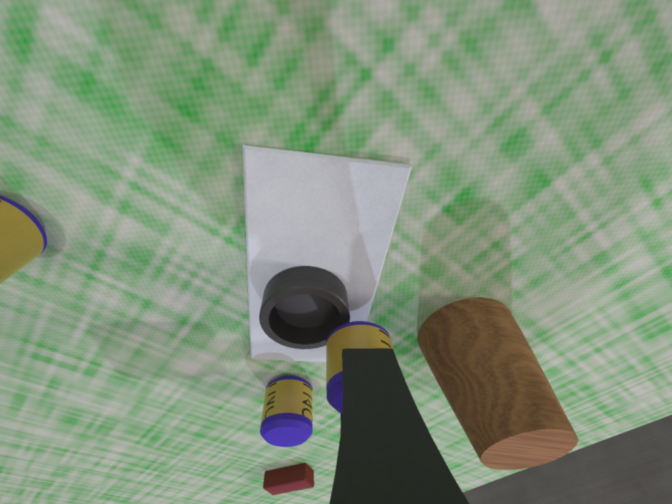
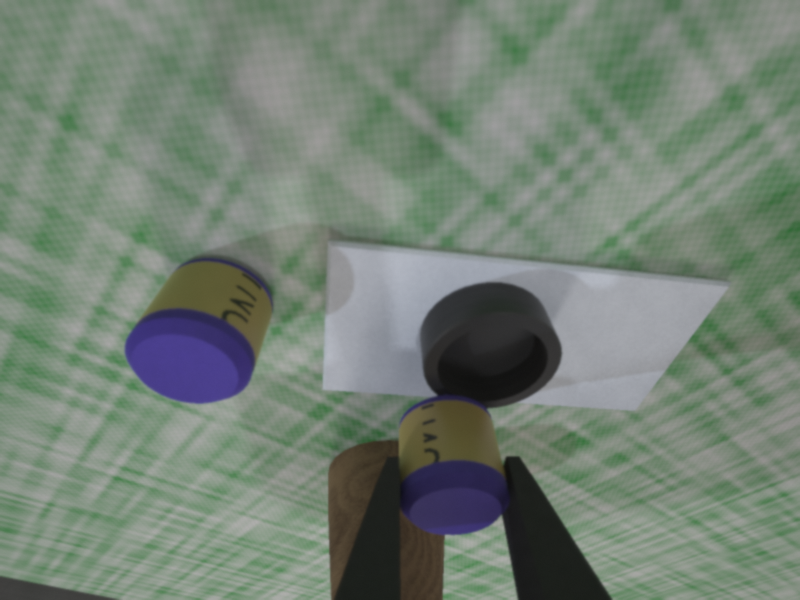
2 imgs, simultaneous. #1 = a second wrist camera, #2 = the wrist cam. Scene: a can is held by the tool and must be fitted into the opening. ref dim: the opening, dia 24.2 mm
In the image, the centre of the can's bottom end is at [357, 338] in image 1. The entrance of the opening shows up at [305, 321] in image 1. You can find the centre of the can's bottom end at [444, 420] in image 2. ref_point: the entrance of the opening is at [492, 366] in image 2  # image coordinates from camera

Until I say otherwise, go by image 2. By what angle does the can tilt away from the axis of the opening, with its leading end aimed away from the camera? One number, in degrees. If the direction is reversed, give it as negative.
2

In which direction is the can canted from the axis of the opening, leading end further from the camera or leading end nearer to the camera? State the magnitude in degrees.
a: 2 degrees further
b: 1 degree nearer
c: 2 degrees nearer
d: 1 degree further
a

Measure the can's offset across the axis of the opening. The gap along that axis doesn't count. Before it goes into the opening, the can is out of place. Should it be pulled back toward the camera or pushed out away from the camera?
Pulled back

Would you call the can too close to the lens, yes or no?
No

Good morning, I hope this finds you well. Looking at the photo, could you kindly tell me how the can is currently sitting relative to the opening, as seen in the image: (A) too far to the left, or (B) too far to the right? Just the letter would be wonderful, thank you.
A
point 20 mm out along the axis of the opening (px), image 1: [303, 375]
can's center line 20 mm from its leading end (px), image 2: [453, 499]
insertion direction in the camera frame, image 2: [-0.03, -0.62, 0.79]
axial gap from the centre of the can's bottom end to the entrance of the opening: 1 mm
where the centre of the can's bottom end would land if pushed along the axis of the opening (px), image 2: [444, 418]
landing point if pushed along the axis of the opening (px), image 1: [357, 337]
